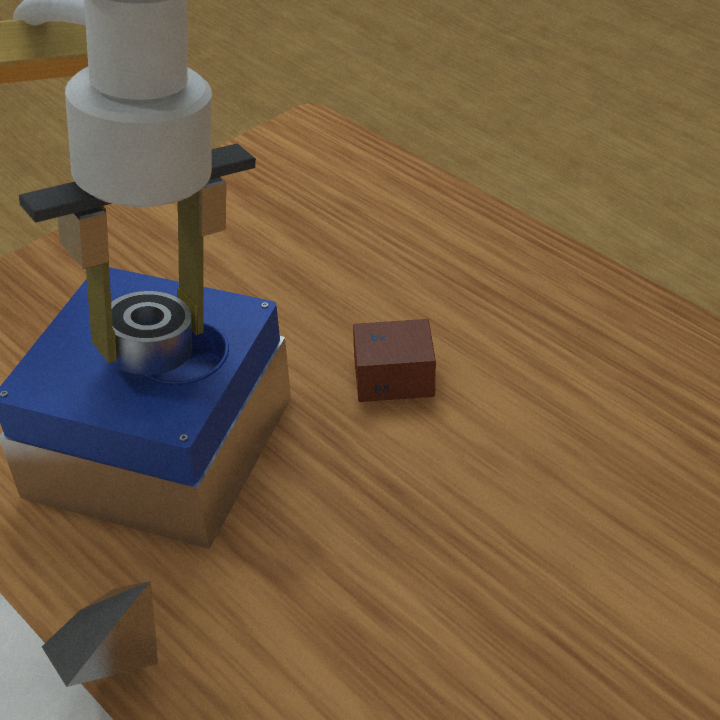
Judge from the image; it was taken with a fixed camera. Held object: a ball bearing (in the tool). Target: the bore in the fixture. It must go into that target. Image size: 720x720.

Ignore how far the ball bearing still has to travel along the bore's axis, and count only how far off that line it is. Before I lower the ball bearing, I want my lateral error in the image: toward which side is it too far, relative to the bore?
The left.
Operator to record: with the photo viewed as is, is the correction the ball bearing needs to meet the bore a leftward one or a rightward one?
Rightward
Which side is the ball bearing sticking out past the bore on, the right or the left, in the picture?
left
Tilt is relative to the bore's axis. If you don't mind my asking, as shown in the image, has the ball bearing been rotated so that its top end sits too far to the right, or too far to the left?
Its top end sits 8° too far to the right.
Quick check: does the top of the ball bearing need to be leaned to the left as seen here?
Yes.
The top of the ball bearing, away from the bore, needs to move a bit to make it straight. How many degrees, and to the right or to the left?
8° to the left
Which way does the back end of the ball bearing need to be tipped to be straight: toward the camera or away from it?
The back end needs to be tipped toward the camera.
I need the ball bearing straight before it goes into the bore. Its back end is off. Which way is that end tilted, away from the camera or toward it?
Away from the camera.
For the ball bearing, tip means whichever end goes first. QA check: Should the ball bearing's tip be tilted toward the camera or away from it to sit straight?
The tip should be tilted 4° away from the camera.
